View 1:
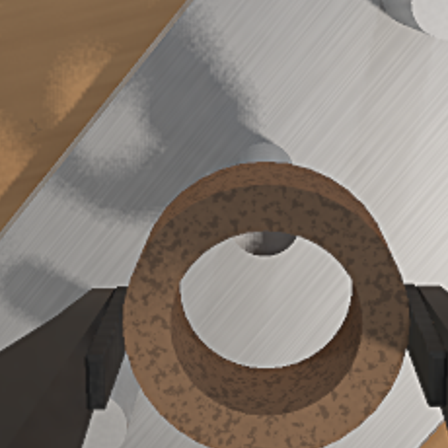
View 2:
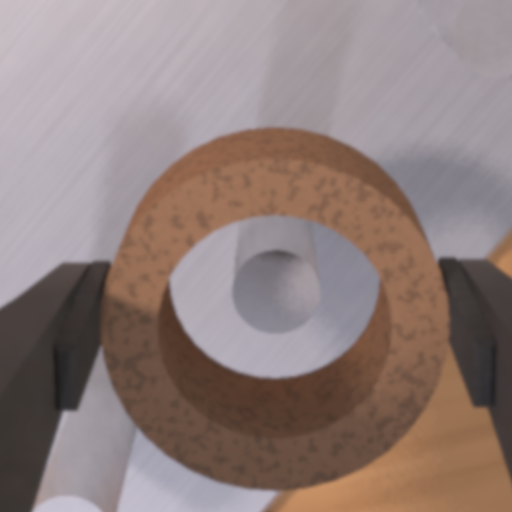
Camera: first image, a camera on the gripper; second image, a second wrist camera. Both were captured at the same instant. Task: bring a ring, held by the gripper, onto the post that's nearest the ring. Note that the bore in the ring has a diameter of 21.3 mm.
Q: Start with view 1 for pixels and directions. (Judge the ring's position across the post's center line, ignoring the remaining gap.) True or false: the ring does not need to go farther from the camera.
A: True
